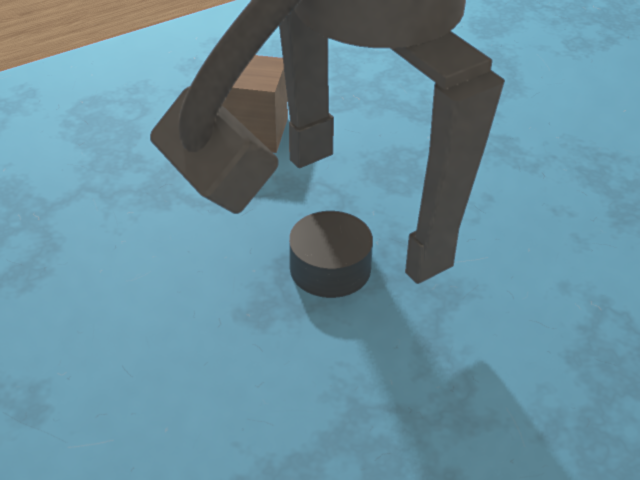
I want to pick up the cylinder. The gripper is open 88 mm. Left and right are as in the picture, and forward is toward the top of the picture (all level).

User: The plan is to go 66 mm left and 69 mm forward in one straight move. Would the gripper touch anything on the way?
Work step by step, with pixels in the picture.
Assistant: Path of the gripper's tip: (366, 209) to (240, 124)
Height above the table: 29 mm to 29 mm
After 43 mm, a finger hits the block at (267, 91).
Answer: Yes.
